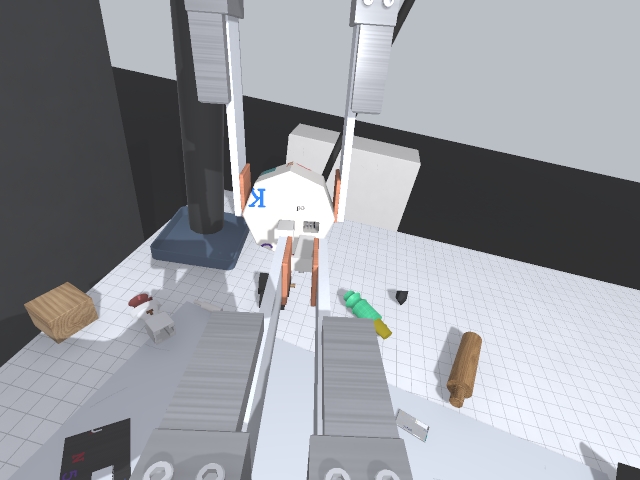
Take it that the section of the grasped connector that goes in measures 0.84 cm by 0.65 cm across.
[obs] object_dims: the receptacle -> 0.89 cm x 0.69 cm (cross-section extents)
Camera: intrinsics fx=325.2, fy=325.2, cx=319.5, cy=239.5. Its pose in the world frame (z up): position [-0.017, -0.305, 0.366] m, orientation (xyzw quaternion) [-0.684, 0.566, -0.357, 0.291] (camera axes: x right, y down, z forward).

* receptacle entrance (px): (311, 227)
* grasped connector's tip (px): (307, 240)
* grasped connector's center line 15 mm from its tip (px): (303, 255)
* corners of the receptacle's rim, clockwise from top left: (303, 221), (319, 221), (318, 233), (302, 232)
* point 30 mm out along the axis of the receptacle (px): (309, 252)
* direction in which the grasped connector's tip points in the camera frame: [0.09, -0.48, 0.87]
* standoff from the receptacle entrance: 15.9 mm
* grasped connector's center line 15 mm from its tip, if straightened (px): (306, 254)
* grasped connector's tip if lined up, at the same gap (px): (310, 239)
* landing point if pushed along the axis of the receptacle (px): (308, 228)

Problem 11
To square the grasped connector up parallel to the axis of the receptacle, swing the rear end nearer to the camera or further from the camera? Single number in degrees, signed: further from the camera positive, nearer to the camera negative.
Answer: -4

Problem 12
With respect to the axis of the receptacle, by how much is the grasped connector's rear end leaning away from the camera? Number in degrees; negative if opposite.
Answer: 4

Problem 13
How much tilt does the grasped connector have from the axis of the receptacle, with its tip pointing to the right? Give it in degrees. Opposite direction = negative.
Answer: 5

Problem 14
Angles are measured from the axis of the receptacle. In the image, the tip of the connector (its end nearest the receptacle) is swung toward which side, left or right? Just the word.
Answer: right

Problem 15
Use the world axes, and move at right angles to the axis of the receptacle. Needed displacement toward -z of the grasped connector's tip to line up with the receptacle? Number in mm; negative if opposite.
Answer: -0.8

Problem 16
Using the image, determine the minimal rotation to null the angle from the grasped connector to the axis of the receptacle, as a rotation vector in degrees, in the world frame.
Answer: [0, 4, 4]

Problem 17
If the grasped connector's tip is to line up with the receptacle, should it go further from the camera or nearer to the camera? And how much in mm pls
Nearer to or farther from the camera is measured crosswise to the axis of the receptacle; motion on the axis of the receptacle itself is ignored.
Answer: 0.7 mm nearer

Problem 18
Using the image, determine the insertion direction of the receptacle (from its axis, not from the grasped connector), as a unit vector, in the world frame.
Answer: [0.98, 0.08, -0.17]

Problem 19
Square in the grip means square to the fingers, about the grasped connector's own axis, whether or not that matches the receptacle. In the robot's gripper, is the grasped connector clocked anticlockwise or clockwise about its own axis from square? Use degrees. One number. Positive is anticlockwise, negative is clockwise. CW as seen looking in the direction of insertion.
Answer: 0
